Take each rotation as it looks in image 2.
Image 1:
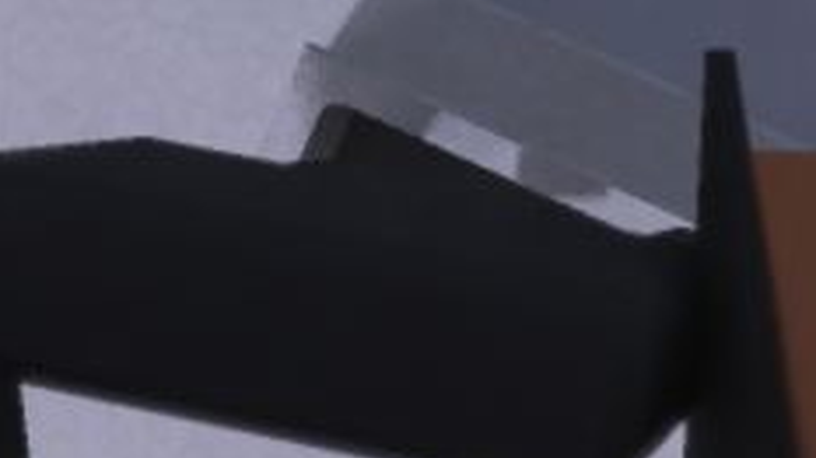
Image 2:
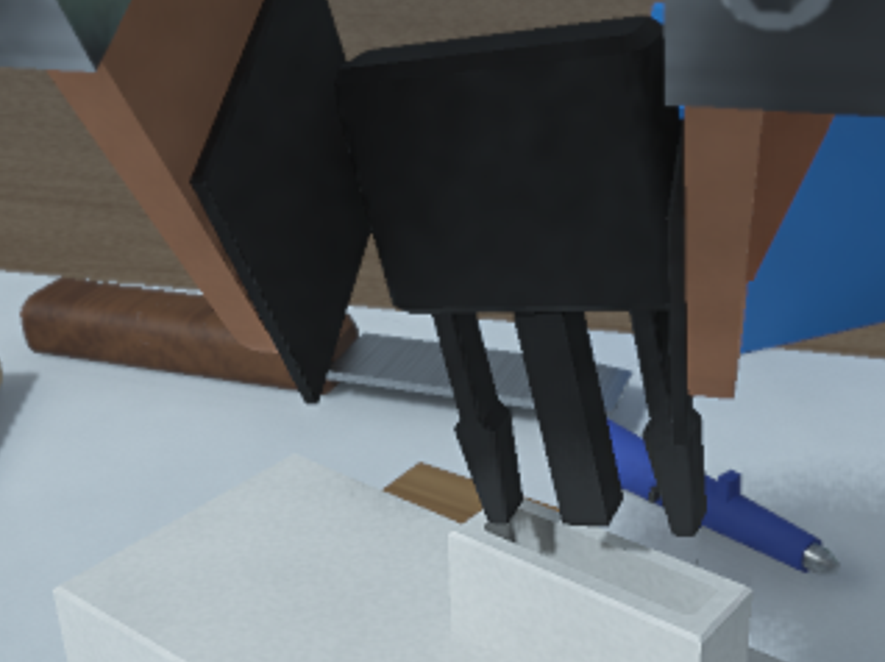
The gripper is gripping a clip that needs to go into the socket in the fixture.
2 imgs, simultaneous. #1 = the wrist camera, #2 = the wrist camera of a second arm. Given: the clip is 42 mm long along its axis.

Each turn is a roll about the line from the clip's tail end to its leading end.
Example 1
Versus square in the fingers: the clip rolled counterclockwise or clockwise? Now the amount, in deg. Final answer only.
10° clockwise

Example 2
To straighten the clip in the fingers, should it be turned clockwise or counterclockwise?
Counterclockwise
